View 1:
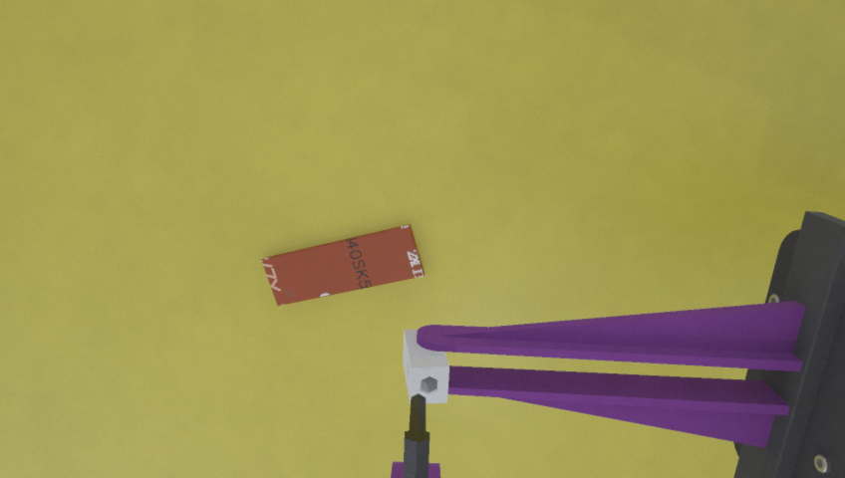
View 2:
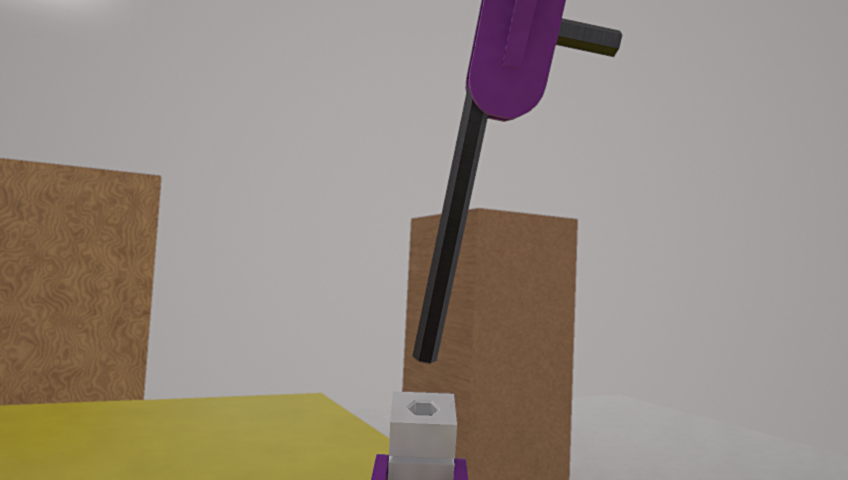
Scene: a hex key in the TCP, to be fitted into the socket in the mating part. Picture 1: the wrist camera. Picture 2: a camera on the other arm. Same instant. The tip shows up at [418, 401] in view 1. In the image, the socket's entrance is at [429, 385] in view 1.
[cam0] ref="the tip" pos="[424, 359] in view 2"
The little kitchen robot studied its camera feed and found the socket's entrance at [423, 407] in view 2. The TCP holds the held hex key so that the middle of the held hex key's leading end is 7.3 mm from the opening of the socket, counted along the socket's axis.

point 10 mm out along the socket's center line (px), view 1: [434, 406]
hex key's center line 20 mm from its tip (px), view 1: [417, 437]
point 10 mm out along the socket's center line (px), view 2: [426, 355]
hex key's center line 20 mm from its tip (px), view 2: [446, 252]
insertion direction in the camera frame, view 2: [-0.04, 0.97, 0.25]
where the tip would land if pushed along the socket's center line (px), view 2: [422, 396]
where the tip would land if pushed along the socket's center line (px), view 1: [415, 386]
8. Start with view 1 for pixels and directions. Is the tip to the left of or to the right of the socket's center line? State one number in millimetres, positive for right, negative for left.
-4
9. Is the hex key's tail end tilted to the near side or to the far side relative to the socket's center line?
near side
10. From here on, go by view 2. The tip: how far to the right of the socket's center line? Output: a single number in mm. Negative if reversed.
0
